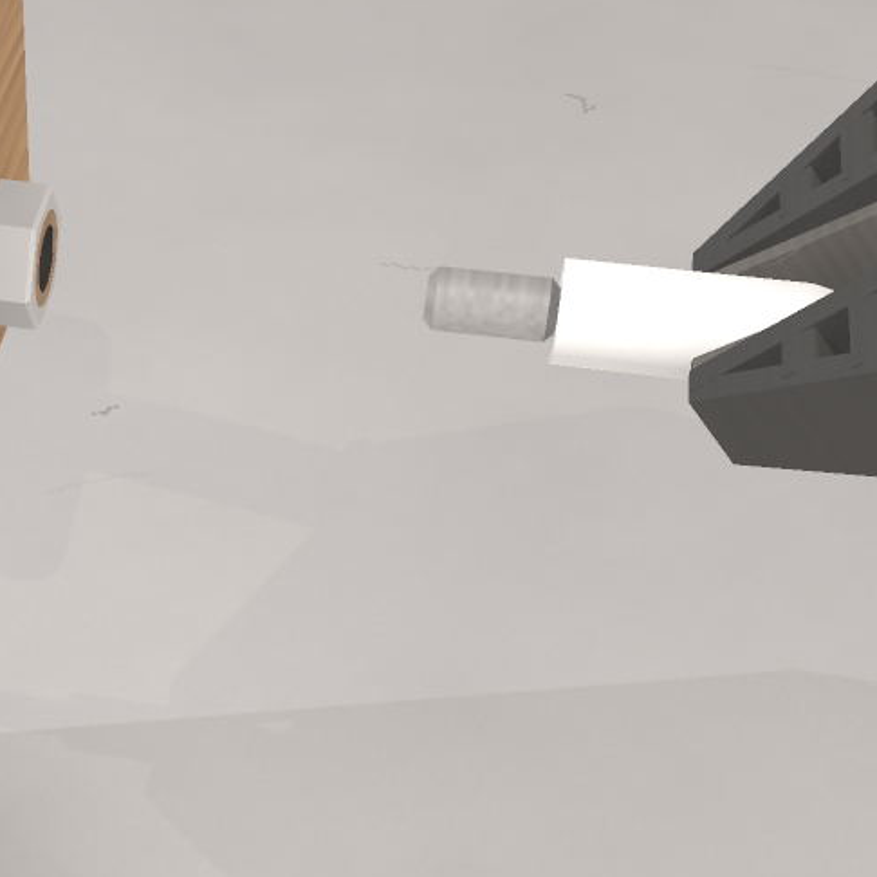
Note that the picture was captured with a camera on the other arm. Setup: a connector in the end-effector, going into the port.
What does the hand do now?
Move the connector 0.7 mm toward the bottom of the picture and 3.4 mm away from the viewer. Then push it straight in.
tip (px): (426, 297)
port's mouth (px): (46, 258)
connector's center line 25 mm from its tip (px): (728, 329)
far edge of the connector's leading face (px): (426, 297)
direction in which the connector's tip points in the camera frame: [-0.97, -0.14, 0.19]
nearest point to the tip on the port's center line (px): (425, 305)
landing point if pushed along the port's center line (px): (39, 249)
